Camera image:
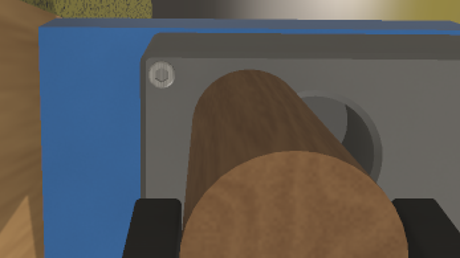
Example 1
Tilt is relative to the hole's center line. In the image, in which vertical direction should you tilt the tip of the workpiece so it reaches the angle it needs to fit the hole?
Up

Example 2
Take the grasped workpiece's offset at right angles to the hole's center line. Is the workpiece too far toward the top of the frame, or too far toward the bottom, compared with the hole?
Too far toward the top

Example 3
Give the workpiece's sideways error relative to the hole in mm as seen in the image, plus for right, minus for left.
-16.7 mm

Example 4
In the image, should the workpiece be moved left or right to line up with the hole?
Right

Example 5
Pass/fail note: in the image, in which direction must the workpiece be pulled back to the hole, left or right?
Right
